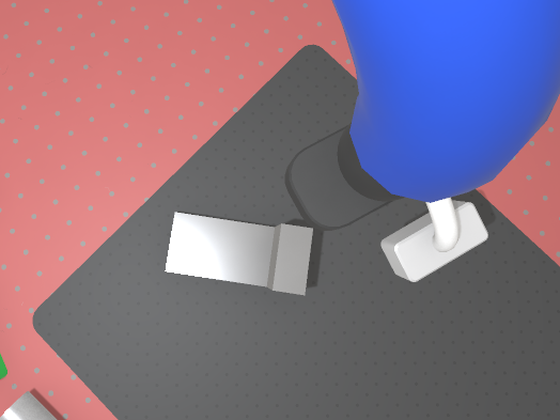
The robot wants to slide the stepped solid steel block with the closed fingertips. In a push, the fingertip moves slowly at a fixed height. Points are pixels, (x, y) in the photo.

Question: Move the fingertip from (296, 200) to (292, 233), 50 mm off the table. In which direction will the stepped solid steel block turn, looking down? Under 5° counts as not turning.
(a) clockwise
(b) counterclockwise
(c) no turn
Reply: a
